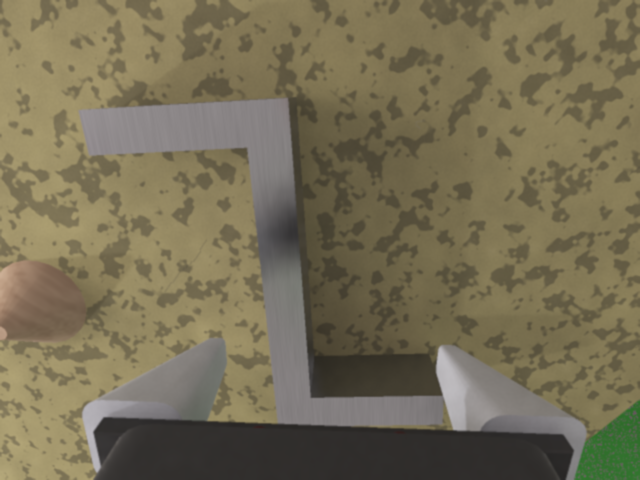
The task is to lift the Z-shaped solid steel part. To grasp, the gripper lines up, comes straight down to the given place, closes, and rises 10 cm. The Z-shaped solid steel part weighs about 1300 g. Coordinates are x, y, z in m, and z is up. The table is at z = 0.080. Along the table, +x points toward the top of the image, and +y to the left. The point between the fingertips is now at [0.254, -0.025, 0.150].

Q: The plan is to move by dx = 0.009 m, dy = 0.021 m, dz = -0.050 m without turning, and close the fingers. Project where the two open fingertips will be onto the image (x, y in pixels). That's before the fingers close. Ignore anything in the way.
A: [208, 272] and [370, 276]

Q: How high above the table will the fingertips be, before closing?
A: 0.020 m

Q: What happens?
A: It's held firmly, and lifts cleanly.
